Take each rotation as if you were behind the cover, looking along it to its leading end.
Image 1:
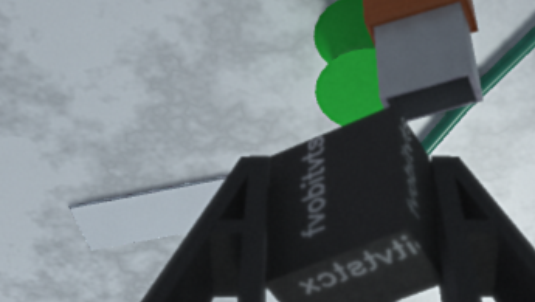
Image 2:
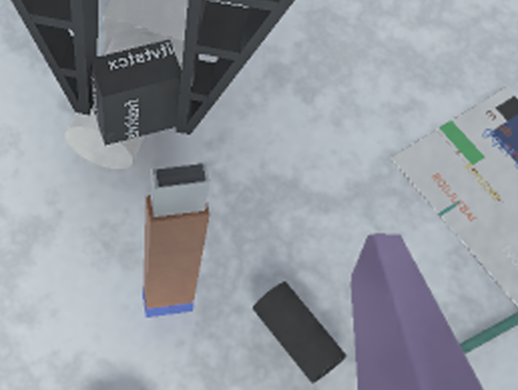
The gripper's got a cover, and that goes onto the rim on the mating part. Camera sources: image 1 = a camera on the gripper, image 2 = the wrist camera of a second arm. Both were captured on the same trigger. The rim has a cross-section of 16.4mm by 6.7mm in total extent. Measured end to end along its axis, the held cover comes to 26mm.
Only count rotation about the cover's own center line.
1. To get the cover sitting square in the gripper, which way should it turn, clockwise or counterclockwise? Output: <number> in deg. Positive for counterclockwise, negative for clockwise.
-29
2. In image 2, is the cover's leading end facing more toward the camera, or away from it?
Away
